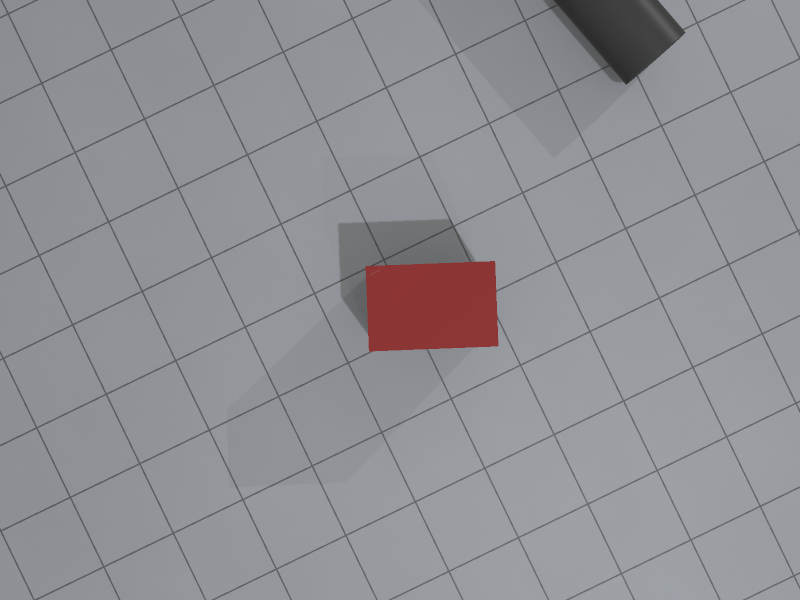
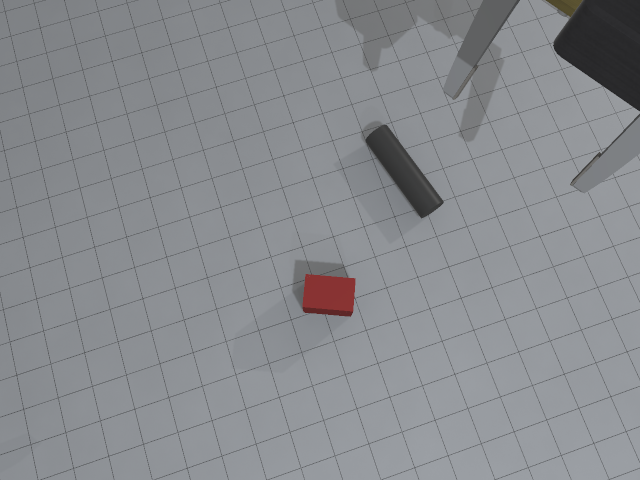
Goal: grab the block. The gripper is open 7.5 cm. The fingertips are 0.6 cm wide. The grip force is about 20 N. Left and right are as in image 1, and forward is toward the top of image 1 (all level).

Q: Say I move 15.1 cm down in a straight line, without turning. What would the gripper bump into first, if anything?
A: The rod
